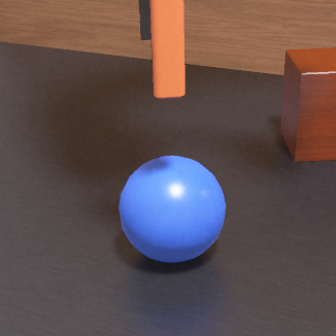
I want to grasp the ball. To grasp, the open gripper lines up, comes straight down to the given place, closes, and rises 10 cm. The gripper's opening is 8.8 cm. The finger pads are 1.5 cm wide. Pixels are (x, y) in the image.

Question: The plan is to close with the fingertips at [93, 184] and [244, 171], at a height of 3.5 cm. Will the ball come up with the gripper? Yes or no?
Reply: No
